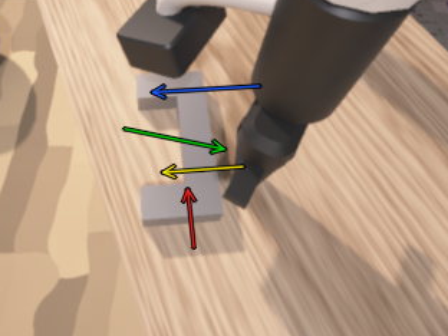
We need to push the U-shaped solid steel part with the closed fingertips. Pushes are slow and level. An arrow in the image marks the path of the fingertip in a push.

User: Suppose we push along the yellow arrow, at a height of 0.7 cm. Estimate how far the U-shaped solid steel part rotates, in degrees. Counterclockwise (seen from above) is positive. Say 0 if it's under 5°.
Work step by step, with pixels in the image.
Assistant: The push goes from [243, 166] to [163, 172].
In the image, it goes mostly left.
The center of mass is at [183, 142].
The push's line passes below the center of mass.
Pushing left, below the center of mass, turns it clockwise.
Answer: -36
